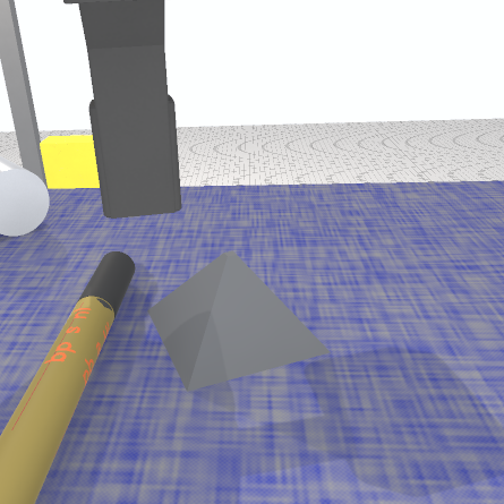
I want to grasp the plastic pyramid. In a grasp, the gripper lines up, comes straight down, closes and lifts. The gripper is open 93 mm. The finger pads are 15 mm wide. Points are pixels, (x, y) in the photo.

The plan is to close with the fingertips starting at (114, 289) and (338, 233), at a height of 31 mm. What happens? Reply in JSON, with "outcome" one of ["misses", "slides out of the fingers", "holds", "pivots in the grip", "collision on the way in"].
{"outcome": "slides out of the fingers"}
